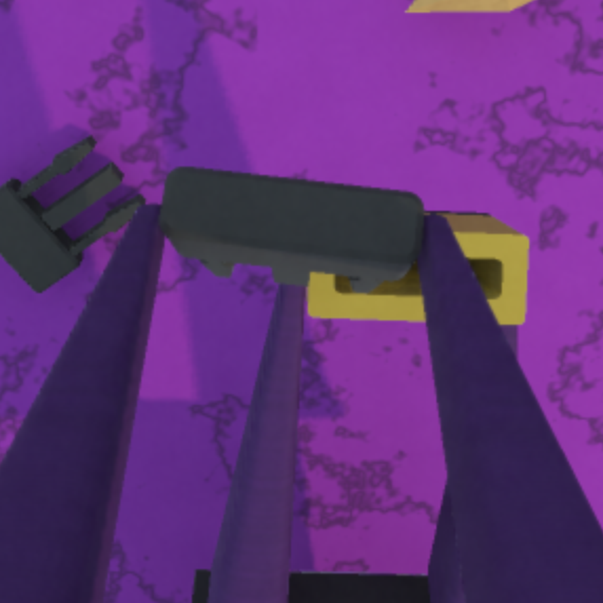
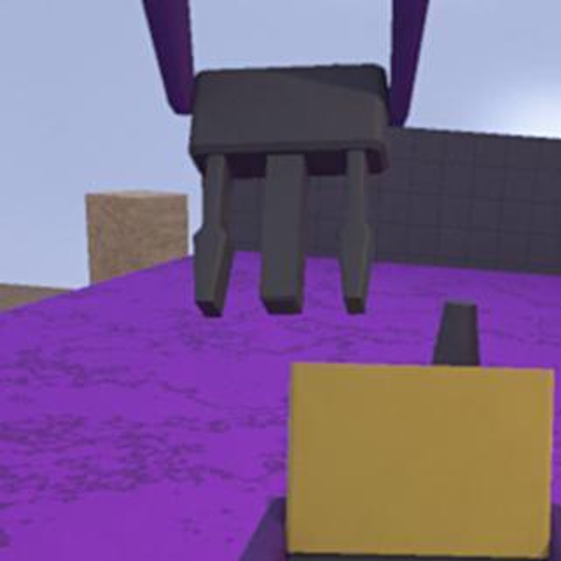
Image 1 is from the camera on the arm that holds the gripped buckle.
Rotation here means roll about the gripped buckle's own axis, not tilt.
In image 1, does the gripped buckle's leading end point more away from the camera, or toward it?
Away
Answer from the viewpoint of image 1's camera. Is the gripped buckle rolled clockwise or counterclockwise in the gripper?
Clockwise
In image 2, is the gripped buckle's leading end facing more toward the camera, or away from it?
Toward
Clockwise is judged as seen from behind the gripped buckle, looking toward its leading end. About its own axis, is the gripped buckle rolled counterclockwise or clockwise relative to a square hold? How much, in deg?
Clockwise, 5°
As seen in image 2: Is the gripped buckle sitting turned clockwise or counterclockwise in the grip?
Counterclockwise
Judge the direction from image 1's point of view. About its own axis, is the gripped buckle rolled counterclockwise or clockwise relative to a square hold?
Clockwise
